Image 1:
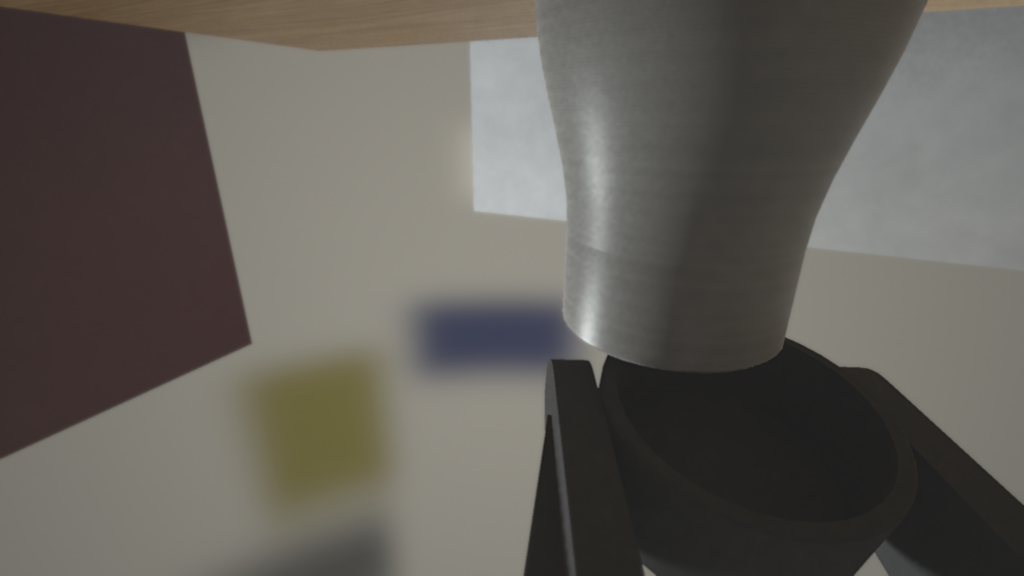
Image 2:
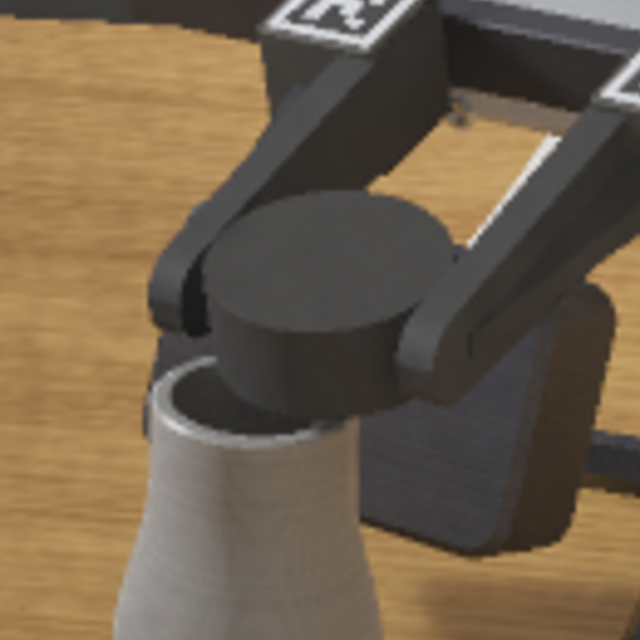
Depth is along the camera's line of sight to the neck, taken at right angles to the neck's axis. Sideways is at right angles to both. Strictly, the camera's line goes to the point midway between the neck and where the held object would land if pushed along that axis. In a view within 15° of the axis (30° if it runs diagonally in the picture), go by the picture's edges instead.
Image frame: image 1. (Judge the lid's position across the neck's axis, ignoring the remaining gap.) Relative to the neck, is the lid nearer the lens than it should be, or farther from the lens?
Nearer
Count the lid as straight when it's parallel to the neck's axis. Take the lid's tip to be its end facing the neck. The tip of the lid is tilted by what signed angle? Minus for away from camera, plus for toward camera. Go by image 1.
+10°
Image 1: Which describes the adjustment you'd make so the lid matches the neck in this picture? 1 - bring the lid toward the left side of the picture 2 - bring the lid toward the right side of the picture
1
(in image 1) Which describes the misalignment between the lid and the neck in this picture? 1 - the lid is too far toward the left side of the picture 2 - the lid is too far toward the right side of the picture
2
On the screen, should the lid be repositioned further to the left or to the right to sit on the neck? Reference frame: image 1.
It should be repositioned further to the left.
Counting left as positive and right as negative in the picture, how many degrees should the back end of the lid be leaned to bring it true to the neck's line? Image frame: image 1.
-7°
